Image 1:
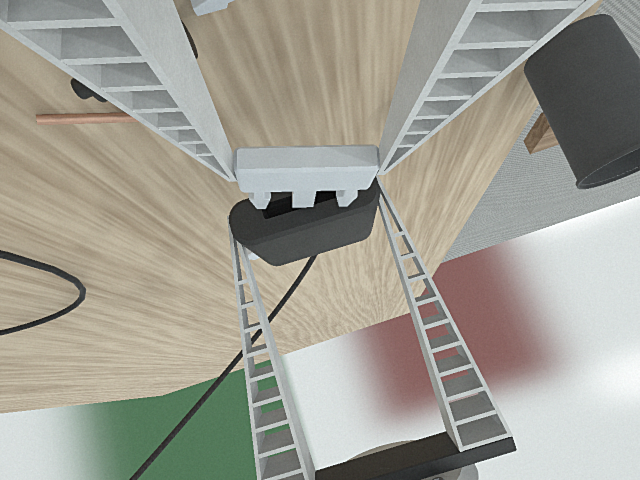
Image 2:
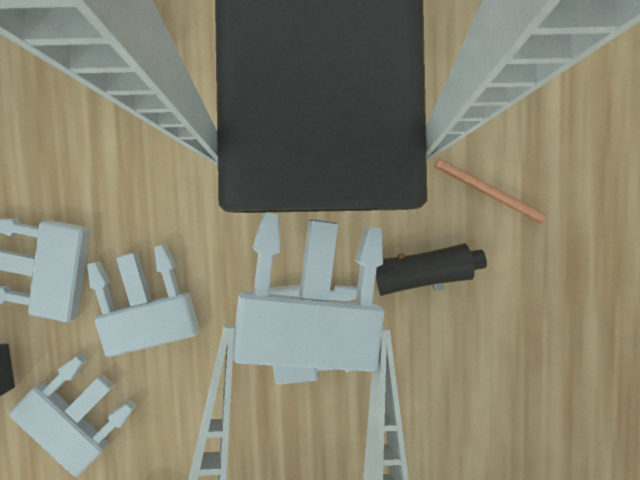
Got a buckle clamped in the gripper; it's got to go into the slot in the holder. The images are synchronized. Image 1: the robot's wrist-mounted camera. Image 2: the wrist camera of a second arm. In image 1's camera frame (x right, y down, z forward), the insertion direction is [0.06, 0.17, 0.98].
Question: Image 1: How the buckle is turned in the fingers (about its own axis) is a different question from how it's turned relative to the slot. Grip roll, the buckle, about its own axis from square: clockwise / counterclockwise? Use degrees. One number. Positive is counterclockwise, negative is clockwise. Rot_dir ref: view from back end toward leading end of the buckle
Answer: 0

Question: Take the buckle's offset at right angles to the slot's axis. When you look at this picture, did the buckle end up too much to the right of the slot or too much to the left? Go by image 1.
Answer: left

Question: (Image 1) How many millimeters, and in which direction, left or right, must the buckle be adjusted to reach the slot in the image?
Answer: 3.6 mm, right

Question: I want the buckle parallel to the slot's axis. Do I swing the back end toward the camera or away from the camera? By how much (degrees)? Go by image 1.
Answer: 0°

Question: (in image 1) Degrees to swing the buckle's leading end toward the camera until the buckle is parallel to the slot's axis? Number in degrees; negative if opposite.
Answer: 0

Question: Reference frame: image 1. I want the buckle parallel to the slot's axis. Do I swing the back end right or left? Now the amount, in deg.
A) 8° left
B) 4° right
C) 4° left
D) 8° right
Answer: A

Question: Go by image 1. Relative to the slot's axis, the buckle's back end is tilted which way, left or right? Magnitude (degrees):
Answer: 8° right

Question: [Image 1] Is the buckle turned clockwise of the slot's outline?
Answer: Yes.

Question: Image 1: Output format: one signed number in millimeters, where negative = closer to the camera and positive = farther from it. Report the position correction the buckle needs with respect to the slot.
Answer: 1.0

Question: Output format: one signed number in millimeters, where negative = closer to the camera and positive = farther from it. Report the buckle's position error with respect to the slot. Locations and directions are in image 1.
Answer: -1.0

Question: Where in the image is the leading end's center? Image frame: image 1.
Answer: (302, 201)

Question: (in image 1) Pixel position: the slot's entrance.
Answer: (311, 197)

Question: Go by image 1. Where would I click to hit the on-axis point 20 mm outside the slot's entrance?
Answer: (306, 181)

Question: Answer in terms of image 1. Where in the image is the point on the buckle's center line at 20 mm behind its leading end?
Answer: (304, 182)

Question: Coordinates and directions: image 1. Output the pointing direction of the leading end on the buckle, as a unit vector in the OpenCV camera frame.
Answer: [-0.07, 0.22, 0.97]

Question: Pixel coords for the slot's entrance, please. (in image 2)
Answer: (310, 210)

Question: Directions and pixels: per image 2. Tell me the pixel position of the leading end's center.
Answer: (323, 220)

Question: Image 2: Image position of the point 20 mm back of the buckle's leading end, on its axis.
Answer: (314, 291)

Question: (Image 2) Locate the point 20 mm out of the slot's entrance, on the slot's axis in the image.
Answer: (311, 281)

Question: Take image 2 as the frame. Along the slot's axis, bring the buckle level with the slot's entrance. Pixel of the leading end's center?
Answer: (323, 209)

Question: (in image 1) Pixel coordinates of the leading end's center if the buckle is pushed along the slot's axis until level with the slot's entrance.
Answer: (303, 203)
